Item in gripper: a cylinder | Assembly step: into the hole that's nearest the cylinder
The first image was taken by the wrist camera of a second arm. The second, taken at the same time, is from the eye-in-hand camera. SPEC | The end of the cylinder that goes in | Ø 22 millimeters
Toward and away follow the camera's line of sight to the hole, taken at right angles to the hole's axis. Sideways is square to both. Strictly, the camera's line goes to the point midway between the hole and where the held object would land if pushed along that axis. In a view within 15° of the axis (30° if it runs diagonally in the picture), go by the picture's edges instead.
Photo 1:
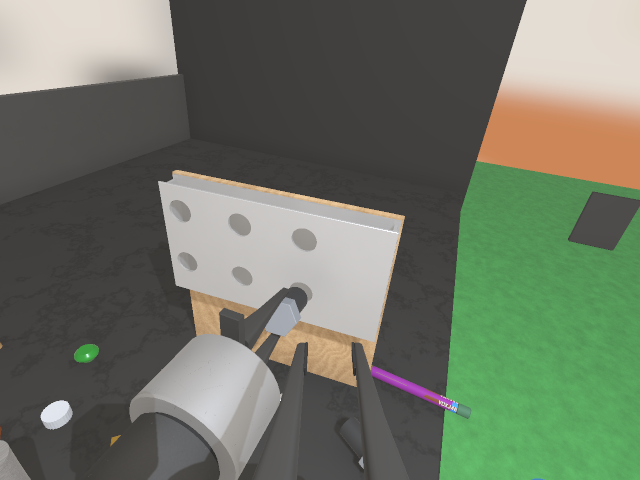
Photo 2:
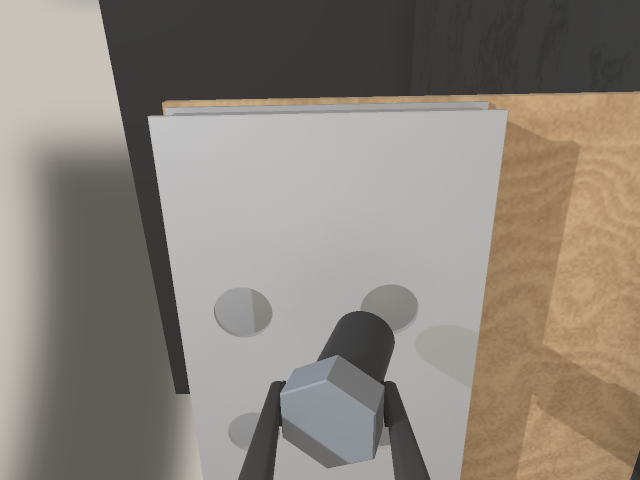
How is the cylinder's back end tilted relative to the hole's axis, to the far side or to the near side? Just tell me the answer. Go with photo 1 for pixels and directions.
Near side

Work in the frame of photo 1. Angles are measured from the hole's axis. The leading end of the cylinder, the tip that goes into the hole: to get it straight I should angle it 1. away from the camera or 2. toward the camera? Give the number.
2

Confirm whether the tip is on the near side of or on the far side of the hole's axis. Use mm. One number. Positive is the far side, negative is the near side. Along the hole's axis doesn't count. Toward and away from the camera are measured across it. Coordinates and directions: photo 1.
-13

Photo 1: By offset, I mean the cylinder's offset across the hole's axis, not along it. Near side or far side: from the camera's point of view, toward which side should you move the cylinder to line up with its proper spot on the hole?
Far side
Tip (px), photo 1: [295, 298]
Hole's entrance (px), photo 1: [300, 292]
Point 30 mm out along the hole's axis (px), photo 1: [289, 312]
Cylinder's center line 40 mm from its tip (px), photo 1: [280, 315]
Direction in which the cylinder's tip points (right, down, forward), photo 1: [0.24, -0.18, 0.95]
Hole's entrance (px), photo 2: [389, 310]
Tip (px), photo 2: [364, 338]
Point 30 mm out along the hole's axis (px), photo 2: [401, 355]
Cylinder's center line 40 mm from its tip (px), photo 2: [332, 413]
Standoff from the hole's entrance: 24 mm
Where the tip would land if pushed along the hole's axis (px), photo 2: [358, 303]
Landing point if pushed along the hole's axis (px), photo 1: [304, 282]
